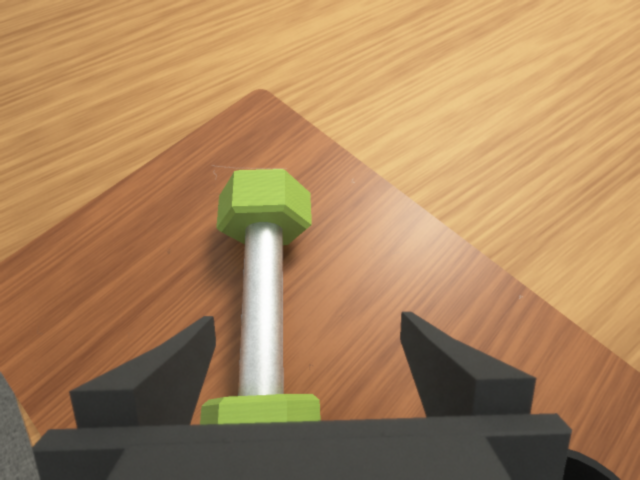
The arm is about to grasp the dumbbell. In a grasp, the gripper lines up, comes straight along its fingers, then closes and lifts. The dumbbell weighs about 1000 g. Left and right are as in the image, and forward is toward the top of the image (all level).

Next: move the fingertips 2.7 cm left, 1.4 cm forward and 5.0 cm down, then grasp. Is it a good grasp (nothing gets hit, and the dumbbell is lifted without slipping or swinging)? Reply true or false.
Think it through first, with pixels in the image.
Open fingertips: (190, 321) and (328, 318)
Their height above the table: 3.9 cm
Way in: clear.
The fingers overlap it by 0.6 cm from their tips.
They meet a corner or a slope.
That's too steep for friction to hold.
Answer: false

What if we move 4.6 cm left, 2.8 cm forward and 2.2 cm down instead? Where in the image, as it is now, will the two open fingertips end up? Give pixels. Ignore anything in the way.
(139, 280) and (293, 277)

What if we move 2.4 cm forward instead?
(221, 275) and (395, 271)

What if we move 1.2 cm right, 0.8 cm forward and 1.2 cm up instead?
(241, 303) and (436, 299)
